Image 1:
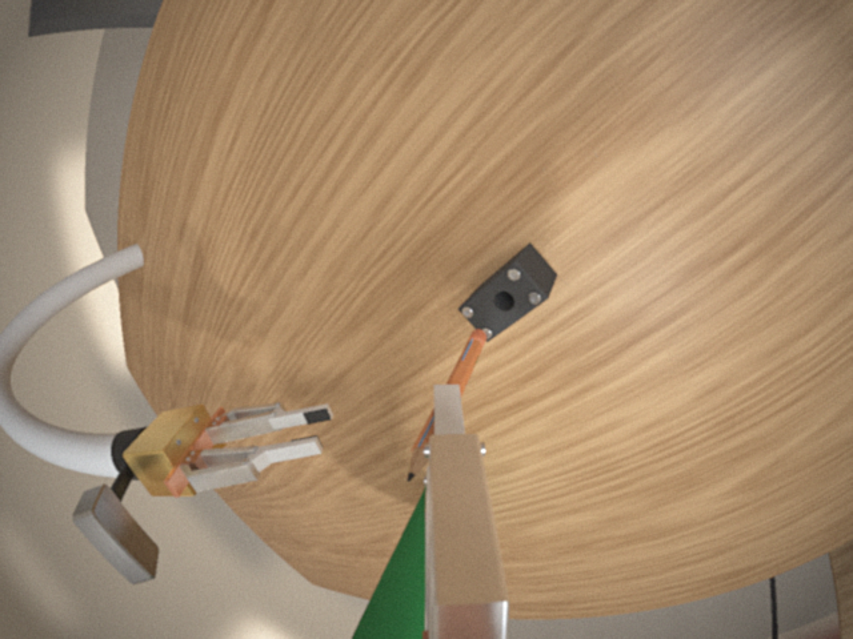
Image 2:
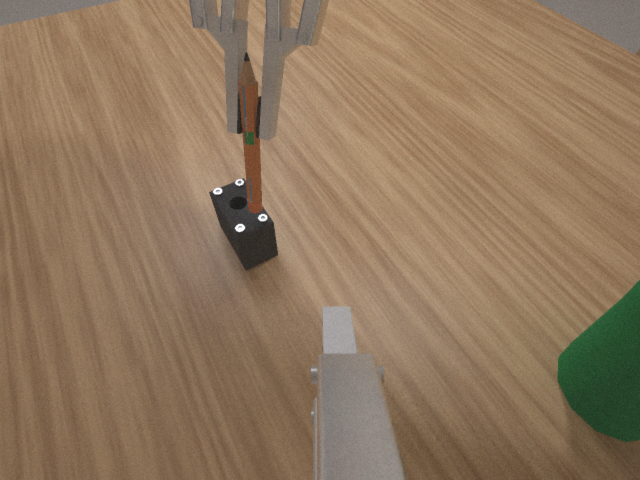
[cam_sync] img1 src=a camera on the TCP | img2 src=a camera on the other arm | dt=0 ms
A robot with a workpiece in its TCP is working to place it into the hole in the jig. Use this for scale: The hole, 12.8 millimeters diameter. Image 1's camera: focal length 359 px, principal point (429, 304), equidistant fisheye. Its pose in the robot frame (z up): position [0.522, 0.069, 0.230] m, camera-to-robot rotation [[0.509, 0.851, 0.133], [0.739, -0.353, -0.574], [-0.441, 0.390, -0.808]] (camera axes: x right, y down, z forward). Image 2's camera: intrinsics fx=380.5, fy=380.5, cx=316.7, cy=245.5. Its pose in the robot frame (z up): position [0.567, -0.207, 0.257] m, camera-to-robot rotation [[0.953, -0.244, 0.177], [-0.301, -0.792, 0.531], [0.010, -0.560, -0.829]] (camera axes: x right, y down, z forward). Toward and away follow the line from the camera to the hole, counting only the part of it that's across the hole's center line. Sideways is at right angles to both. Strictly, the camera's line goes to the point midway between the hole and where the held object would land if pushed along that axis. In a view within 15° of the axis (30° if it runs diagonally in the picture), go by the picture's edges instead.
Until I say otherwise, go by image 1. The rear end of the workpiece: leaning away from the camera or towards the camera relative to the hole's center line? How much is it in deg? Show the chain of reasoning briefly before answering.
Leading end at (479, 335)
50 mm back along its center line: (453, 389)
If it were straight, that would be at (444, 383)
The difference has a component of 0.2 px away from the camera
At about 1.51 px/mm, that's 0.2 / 1.51 = 0.1 mm
Its rear end leans asin(0.1 / 50) = 0° that way
=> 0°
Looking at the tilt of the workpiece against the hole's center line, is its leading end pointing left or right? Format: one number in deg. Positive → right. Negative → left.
-6
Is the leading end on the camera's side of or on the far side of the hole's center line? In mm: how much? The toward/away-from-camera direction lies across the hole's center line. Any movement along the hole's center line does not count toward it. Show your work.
Image 1: leading end at (479, 335), hole at (504, 301)
Image 2: leading end at (255, 209), hole at (238, 202)
Let g be the gap along the axis, d the offset away from image 1's camera, and s the offset to the right in image 1
s ≈ -0.5 mm
In image 1 it looks 24.7 mm out along the axis: 0.46 g + 0.89 d = 24.7
In image 2 it looks -6.6 mm out along the axis: 0.67 g - 0.65 d + 0.37 s = -6.6
Solving: g = 11.6 mm, d = 21.8 mm
=> far side, 21.8 mm
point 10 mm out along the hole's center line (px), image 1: (499, 308)
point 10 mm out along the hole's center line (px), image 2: (235, 193)
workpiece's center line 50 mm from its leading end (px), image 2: (251, 149)
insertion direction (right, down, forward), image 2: [-0.01, 0.56, 0.83]
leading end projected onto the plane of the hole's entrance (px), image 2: (257, 219)
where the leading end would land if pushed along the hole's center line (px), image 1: (485, 326)
